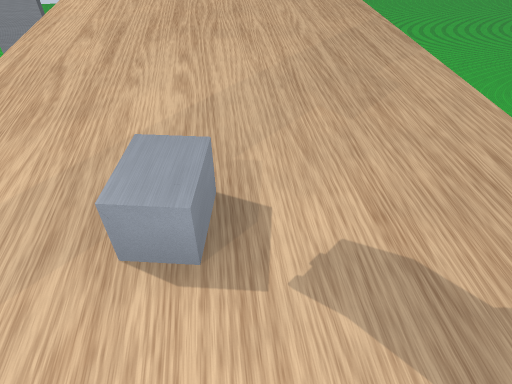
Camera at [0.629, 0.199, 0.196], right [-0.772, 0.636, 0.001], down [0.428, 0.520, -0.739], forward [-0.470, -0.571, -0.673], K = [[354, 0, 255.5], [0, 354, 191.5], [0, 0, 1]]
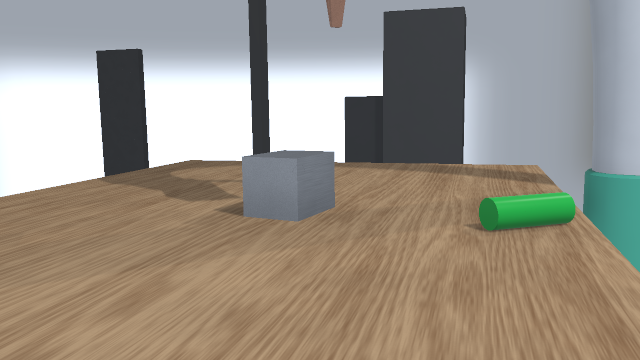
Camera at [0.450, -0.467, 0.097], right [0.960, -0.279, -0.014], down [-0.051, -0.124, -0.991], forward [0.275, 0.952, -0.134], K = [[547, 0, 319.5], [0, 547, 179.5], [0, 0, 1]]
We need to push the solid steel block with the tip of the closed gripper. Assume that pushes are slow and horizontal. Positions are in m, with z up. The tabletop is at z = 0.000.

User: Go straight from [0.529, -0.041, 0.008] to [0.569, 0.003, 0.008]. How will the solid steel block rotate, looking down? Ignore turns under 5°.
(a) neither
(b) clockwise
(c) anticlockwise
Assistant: c
